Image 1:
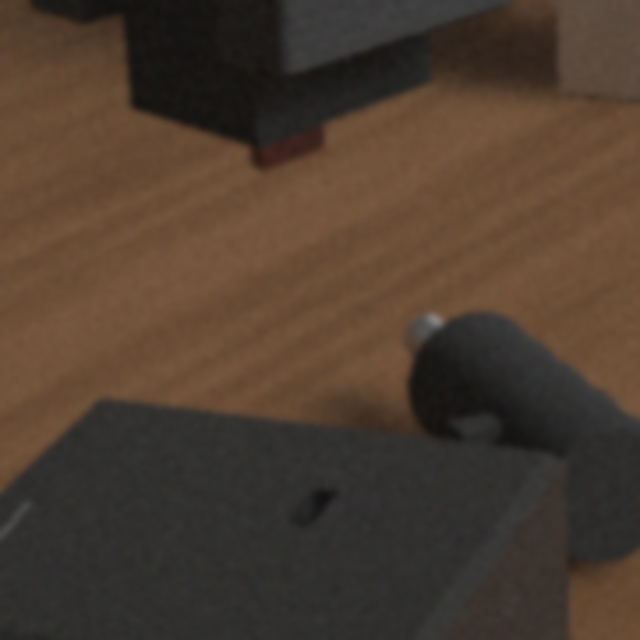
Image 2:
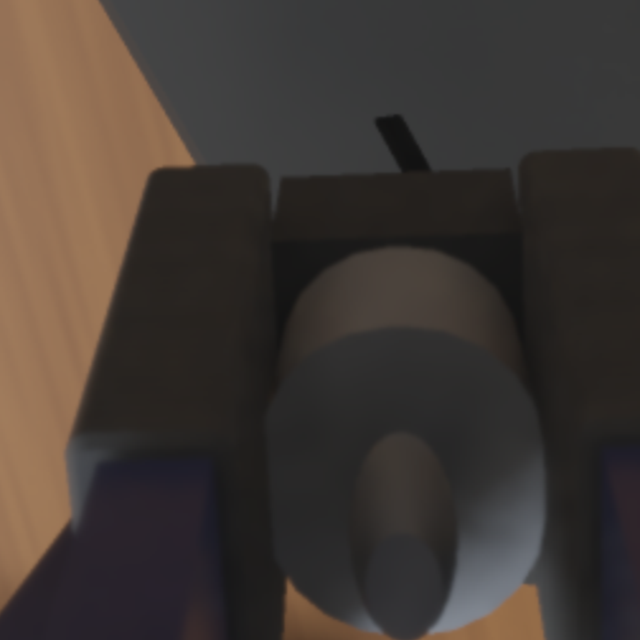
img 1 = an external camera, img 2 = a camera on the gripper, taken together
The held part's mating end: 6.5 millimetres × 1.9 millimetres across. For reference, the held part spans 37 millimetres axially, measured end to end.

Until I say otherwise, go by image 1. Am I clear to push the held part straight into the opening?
Not yet. Twist the held part 25 degrees counterclockwise, as seen from its back end. Shift the held part 1 mm right and 2 mm away from the camera. Then guide it straight in.
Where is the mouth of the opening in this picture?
[311, 507]
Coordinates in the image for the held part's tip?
[285, 158]
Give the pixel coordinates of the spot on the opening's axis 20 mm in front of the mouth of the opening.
[298, 258]
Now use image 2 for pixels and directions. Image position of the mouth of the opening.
[405, 150]
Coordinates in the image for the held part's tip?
[400, 278]
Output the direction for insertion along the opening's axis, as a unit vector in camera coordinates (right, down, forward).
[0.07, -0.36, 0.93]
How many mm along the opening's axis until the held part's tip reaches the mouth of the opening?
28 mm
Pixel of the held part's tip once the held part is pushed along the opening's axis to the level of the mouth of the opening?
[393, 131]
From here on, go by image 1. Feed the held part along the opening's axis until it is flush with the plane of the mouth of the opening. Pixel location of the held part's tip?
[304, 517]
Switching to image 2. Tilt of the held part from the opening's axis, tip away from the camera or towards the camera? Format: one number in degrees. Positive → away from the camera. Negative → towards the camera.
2
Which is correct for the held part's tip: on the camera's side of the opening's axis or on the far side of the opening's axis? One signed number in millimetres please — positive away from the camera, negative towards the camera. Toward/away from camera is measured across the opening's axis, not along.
-2
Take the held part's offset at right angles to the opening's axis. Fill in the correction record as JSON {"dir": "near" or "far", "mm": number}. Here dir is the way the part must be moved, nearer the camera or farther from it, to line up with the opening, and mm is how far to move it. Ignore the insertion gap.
{"dir": "far", "mm": 2}
